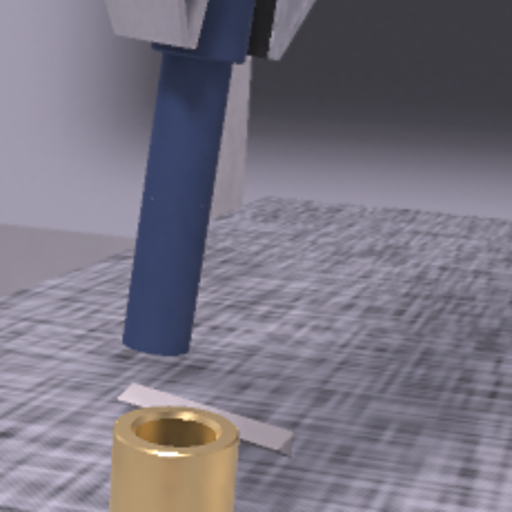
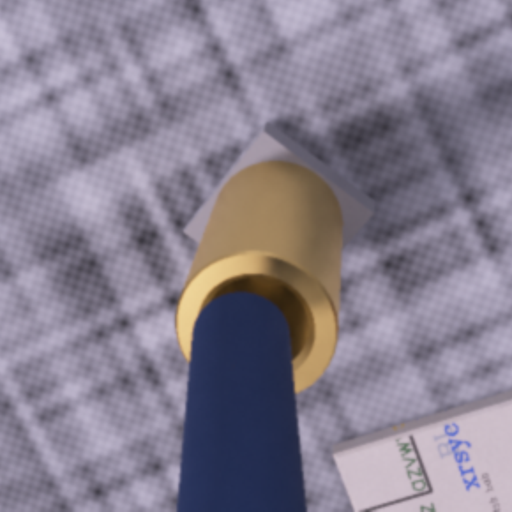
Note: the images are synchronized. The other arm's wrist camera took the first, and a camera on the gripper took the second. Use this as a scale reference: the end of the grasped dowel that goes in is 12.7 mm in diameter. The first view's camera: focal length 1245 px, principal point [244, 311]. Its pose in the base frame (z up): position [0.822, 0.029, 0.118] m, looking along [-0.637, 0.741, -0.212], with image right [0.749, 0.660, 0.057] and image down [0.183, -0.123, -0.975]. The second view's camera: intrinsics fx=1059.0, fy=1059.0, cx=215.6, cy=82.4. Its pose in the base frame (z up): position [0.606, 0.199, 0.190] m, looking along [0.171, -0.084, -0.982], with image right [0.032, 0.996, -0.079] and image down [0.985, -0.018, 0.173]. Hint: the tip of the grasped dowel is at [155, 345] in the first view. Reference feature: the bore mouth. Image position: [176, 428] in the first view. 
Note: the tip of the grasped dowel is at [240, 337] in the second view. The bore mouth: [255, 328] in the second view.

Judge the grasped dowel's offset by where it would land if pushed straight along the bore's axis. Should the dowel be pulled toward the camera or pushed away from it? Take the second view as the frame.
pushed
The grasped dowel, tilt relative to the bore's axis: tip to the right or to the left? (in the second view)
Left
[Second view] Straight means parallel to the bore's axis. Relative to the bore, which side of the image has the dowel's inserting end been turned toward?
Left
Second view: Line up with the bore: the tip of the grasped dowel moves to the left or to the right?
Right
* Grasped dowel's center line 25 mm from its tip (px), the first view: [174, 214]
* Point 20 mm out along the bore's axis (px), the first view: [182, 327]
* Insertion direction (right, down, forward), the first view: [-0.07, 0.95, 0.29]
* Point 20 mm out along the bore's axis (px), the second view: [240, 402]
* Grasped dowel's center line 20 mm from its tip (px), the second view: [241, 424]
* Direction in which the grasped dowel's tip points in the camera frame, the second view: [0.02, -0.25, 0.97]
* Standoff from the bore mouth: 14.7 mm
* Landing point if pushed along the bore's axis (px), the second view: [251, 288]
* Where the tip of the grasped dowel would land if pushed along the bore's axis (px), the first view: [151, 418]
